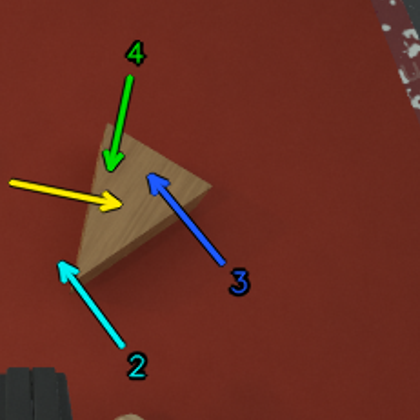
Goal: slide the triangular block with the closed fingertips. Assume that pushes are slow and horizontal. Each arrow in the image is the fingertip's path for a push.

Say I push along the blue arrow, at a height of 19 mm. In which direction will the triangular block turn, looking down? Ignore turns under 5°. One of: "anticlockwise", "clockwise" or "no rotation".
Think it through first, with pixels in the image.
The push goes from [222, 262] to [151, 176].
In the image, it goes mostly up.
The center of mass is at [126, 206]. Projected to the push's height, it's at [128, 202].
The push's line passes right of the center of mass.
Pushing up, right of the center of mass, turns it counterclockwise.
Answer: anticlockwise
